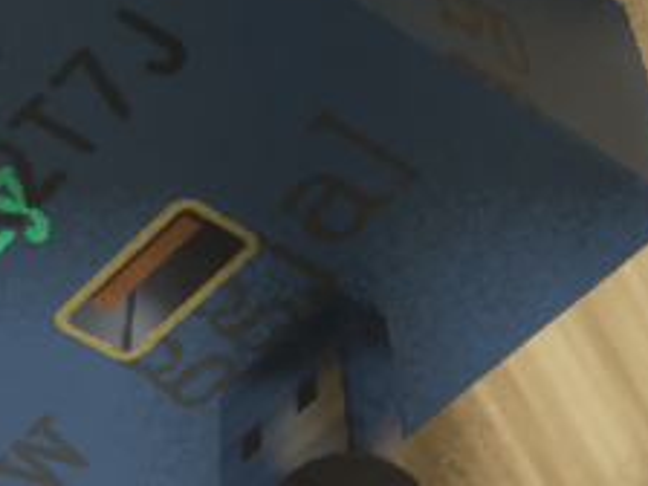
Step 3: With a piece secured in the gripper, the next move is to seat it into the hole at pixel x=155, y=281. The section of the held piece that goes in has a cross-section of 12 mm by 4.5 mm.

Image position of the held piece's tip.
[302, 356]
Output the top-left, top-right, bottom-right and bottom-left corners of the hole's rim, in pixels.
[62, 319], [185, 204], [251, 242], [127, 354]
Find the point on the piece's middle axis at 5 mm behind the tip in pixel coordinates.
[306, 423]
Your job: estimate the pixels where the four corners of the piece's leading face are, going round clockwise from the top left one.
[217, 394], [336, 285], [389, 316], [270, 423]
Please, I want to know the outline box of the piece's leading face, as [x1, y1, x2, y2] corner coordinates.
[217, 285, 389, 423]
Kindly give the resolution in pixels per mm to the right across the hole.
15.9
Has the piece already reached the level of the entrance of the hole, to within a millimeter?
yes
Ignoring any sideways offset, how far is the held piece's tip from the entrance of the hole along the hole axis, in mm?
0.4 mm
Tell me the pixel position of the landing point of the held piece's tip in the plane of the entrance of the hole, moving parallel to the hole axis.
[302, 351]
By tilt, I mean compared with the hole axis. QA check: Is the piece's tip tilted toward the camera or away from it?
The tip is tilted 2° away from the camera.
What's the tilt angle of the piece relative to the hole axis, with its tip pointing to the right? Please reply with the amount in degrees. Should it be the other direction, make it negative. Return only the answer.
-1
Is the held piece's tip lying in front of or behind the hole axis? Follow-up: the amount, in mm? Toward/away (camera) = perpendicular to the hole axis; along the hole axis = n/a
6.3 mm behind
